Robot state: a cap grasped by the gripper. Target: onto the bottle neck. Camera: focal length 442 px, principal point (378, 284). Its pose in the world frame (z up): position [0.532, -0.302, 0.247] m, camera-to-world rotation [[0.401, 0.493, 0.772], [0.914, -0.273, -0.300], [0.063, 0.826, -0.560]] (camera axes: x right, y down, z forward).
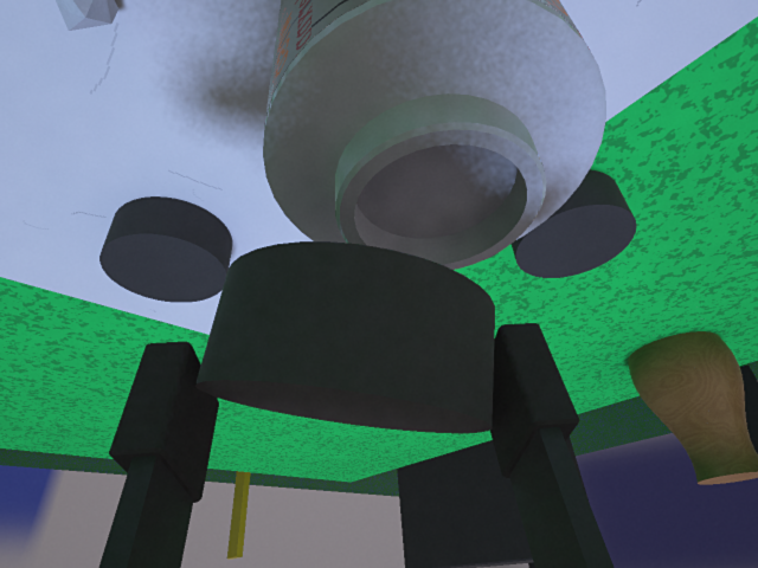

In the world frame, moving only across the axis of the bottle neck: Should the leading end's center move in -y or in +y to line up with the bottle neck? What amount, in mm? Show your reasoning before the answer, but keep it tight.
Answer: Move right ≈ 19.4 mm, along [0.29, 0.96, 0.00]
Move away from the camera ≈ -0.8 mm, along [0.96, -0.29, 0.00]
y: 19.4 × 0.96 + -0.8 × -0.29 = 18.9 mm
Final answer: 18.9 mm +y
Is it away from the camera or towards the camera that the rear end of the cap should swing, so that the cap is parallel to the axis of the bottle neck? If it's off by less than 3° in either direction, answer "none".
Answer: Towards
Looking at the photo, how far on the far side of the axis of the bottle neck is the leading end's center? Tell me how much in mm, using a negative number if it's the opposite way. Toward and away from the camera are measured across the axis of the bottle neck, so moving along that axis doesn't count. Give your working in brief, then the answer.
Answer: Leading end at (361, 303), bottle neck at (439, 214)
Gap along the axis ≈ 21.2 mm
Pushed straight on, it lands at (357, 227)
Its miss has a component of 2.2 px away from the camera
Scale that way ≈ 2.89 px/mm
Offset = 2.2 / 2.89 = 0.8 mm
Final answer: 0.8
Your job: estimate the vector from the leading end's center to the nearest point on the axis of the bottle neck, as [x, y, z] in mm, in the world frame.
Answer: [5.0, 18.8, 0.0]
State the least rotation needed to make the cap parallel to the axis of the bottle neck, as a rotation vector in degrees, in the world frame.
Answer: [-15, -6, 0]
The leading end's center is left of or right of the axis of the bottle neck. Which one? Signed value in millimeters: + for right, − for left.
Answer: -19.4
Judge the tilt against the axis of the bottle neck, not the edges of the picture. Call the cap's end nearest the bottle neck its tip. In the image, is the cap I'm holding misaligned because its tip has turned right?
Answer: Yes
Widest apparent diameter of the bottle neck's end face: 206 px
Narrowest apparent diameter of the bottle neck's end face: 138 px
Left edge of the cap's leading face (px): (238, 293)
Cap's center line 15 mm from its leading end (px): (350, 375)
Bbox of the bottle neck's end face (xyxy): [339, 130, 542, 272]
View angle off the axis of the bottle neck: 48°
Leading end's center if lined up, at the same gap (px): (454, 291)
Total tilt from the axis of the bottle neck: 16°
